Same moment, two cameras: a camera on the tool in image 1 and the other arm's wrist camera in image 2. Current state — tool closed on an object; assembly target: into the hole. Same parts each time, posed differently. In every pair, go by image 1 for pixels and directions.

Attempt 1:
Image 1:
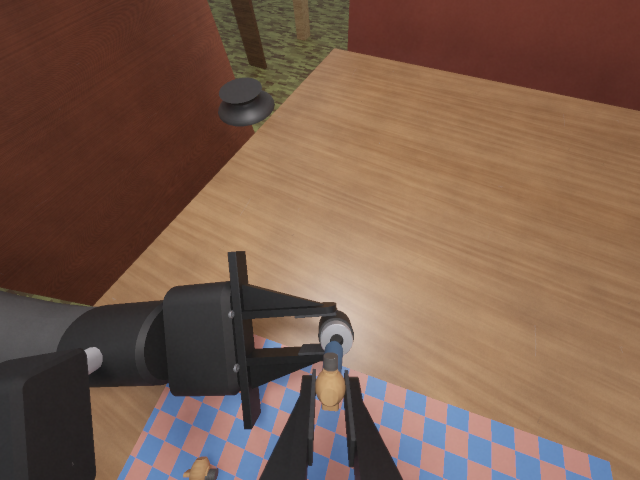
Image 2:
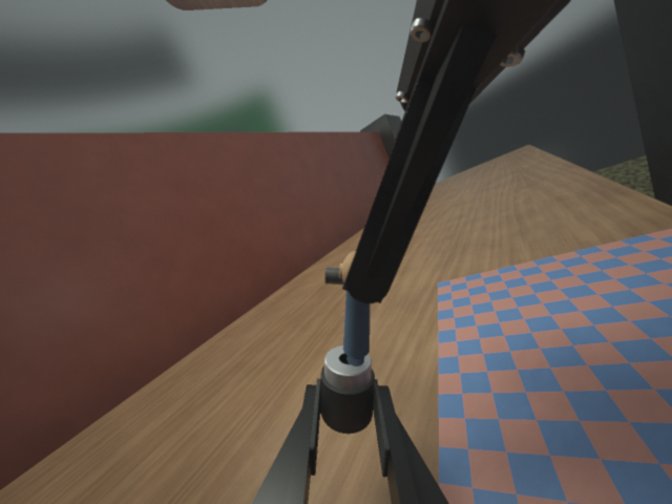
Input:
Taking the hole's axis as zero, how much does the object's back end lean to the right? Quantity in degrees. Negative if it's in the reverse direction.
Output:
-5

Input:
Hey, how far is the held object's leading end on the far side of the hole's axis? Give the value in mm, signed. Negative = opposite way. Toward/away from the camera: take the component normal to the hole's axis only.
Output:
3
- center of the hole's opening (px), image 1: (336, 340)
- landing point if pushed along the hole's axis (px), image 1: (334, 346)
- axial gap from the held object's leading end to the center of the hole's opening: 0 mm

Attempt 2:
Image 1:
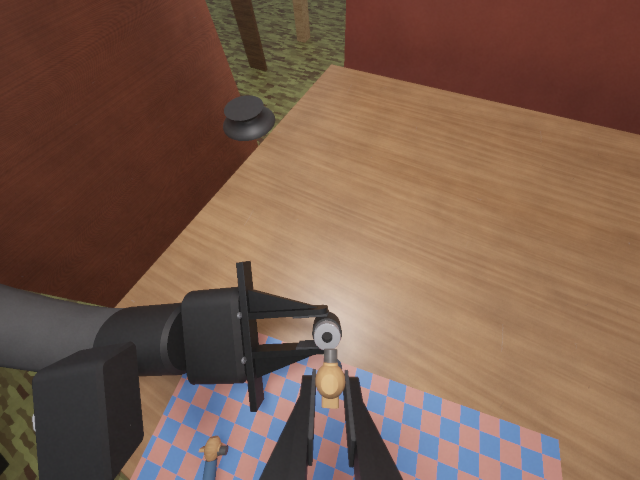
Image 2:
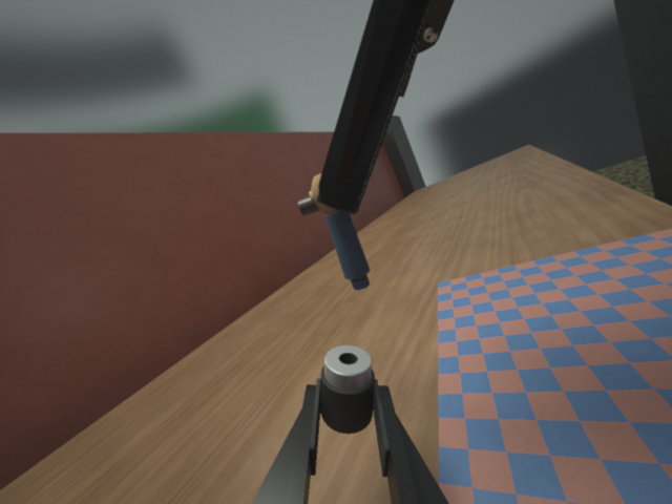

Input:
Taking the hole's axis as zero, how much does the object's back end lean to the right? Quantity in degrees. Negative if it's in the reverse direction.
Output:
-3

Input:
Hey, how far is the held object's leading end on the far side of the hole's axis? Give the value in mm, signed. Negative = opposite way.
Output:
4
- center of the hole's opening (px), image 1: (327, 337)
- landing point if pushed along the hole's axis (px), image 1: (331, 343)
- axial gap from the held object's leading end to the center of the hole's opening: 29 mm

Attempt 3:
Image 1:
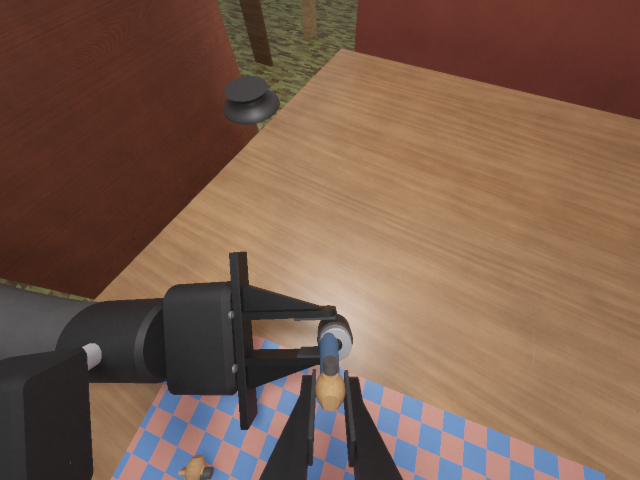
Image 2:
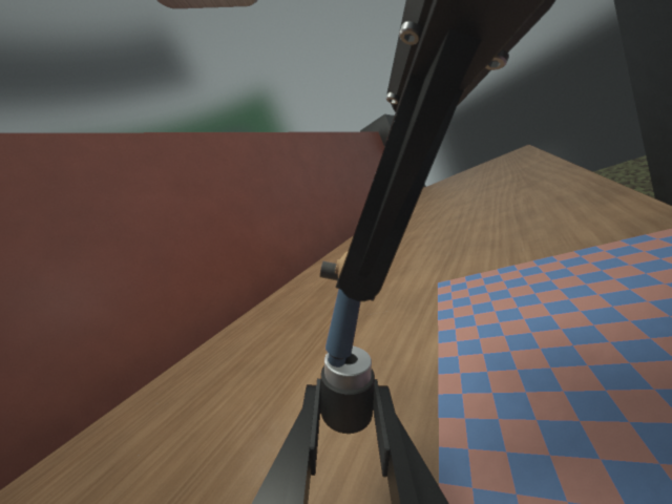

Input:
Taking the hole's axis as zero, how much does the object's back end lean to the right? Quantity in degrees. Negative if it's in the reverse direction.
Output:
-1

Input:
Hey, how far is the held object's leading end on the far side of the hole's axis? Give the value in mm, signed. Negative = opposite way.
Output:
-5
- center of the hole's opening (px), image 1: (335, 344)
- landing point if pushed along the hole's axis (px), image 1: (328, 337)
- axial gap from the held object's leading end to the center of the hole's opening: 1 mm

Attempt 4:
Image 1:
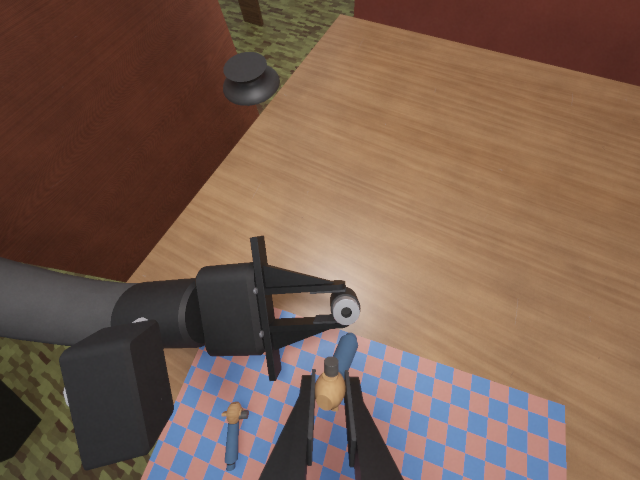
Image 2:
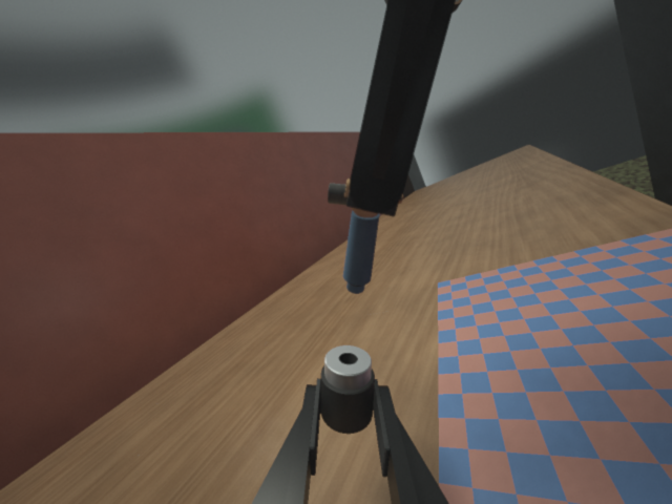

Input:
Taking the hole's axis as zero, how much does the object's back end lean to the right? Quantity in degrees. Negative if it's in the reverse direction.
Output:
-21

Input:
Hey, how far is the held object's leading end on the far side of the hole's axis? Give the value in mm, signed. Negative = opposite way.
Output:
2
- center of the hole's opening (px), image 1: (346, 312)
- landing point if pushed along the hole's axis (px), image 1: (346, 315)
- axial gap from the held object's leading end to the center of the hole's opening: 30 mm
